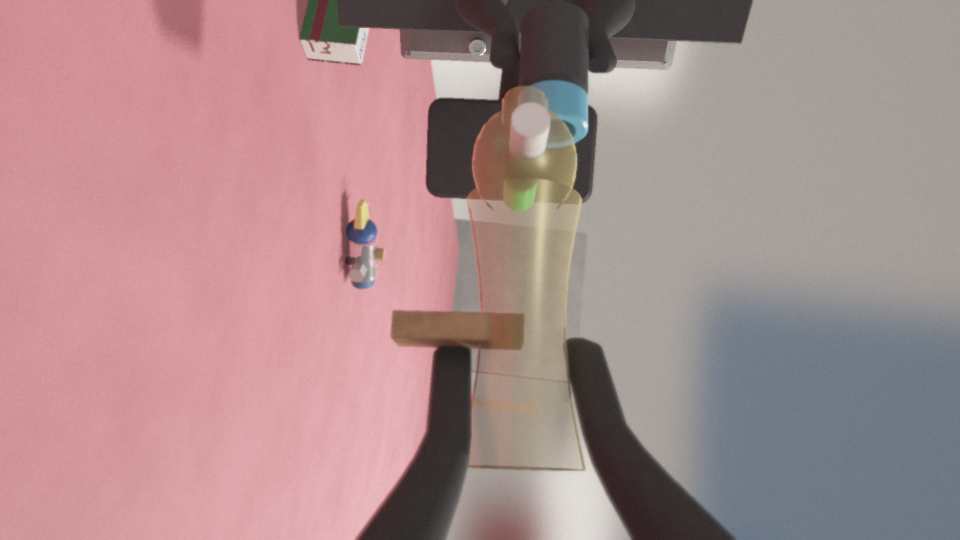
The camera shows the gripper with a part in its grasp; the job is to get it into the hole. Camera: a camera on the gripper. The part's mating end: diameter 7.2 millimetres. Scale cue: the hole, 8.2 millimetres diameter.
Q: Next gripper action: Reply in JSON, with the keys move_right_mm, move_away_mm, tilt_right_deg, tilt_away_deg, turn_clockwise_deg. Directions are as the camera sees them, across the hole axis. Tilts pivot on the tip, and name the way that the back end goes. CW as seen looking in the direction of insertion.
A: {"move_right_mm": 4.7, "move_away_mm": 11.3, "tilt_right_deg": -1, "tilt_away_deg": -1, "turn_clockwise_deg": 0}
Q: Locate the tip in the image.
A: (524, 96)
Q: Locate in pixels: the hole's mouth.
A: (552, 131)
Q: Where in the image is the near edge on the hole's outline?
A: (553, 119)
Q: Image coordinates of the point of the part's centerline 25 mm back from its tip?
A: (523, 245)
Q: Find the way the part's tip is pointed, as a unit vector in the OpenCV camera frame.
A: [0.03, -0.96, 0.28]
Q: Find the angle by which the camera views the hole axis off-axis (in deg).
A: 60°
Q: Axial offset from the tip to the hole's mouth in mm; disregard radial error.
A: 0 mm
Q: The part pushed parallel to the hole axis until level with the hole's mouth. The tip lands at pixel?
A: (525, 95)
